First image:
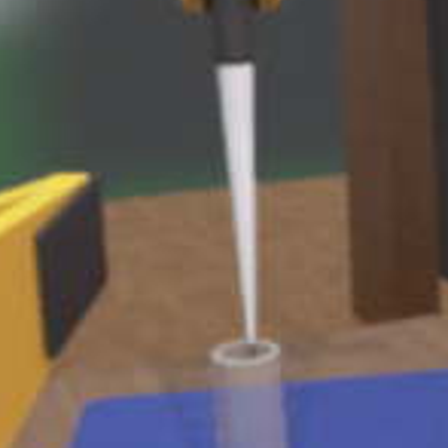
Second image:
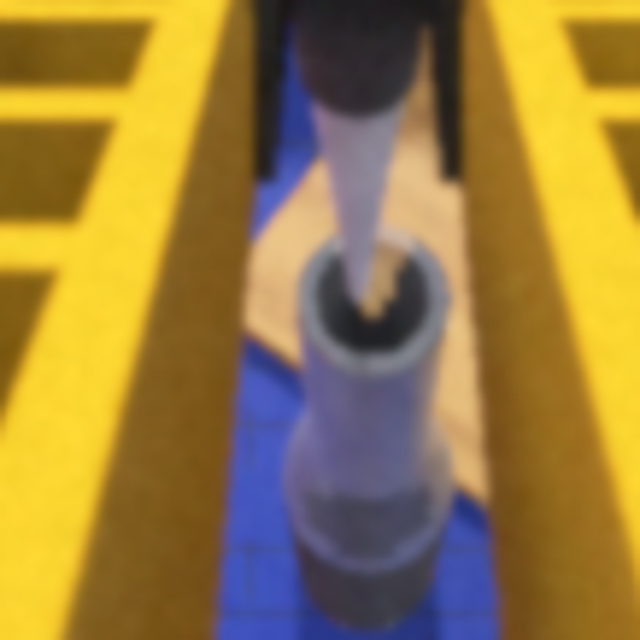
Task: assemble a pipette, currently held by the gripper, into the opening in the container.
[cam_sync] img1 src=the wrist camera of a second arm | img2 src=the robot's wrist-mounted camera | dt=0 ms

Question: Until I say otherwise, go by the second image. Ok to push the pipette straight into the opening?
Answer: Yes. It's lined up and straight, so slide it straight in.
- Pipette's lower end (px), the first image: [251, 342]
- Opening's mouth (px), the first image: [245, 351]
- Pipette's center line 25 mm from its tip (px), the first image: [243, 210]
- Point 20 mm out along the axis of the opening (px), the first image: [239, 246]
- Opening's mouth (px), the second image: [373, 297]
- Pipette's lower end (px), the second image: [358, 293]
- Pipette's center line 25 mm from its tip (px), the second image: [358, 201]
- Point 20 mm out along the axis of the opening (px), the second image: [374, 226]
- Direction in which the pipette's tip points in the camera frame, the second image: [0.00, 0.44, 0.90]
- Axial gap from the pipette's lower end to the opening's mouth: 1.5 mm
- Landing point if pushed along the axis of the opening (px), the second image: [358, 298]
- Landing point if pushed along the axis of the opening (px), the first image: [252, 350]

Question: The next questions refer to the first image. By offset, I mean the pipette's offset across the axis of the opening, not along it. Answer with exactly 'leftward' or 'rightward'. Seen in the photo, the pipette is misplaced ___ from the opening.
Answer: rightward

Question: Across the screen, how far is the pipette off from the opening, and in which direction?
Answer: 1.2 mm to the right

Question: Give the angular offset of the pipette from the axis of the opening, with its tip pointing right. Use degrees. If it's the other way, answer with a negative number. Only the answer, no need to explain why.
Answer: 0
